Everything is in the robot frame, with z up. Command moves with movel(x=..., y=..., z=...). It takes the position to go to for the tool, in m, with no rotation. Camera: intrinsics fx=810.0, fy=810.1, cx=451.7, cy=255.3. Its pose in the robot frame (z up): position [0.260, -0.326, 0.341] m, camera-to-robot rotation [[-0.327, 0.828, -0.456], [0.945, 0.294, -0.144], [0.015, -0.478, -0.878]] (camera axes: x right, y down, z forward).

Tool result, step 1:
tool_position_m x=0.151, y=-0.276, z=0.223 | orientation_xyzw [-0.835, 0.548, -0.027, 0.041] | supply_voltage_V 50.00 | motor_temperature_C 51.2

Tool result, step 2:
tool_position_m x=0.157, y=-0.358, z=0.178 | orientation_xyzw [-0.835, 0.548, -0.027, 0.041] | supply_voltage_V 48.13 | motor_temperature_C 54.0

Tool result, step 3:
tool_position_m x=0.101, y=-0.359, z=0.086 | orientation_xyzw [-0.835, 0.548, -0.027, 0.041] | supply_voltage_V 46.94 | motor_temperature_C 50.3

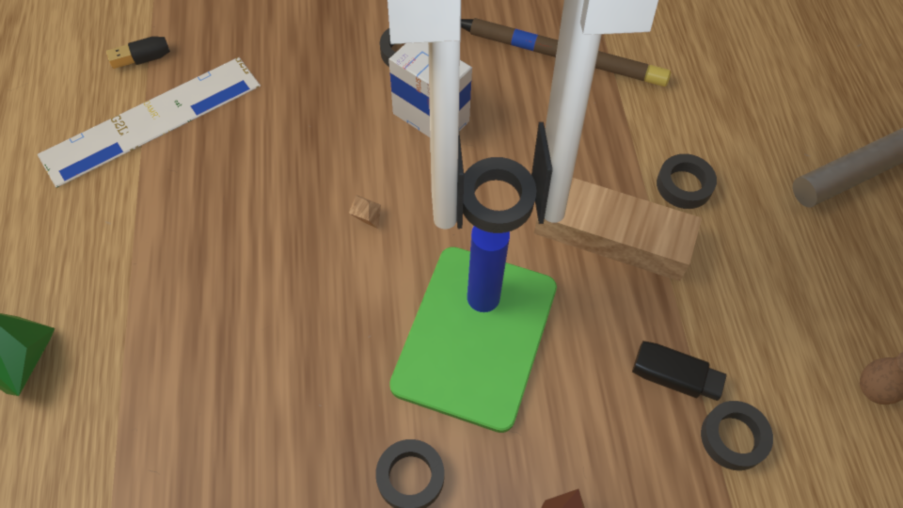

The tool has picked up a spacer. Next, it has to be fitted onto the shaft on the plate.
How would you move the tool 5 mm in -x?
movel(x=0.096, y=-0.359, z=0.086)
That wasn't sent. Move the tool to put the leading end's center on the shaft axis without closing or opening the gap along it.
movel(x=0.103, y=-0.359, z=0.086)
